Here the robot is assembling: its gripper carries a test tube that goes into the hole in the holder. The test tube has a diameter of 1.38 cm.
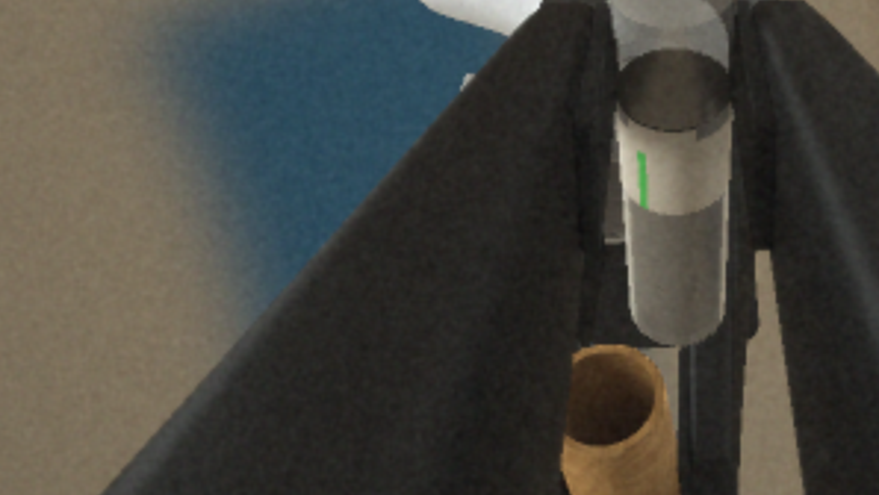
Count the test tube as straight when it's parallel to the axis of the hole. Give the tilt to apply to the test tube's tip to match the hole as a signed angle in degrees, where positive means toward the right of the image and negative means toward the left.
+5.0°
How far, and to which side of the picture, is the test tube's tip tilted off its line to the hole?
5.0° to the left
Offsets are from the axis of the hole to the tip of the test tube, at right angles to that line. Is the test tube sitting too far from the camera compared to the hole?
Yes
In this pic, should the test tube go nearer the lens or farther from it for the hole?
Nearer
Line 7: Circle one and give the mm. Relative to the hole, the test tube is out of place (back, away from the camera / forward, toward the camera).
Back, away from the camera, 4 mm
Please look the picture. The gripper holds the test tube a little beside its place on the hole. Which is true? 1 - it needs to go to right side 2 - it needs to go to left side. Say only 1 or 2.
2
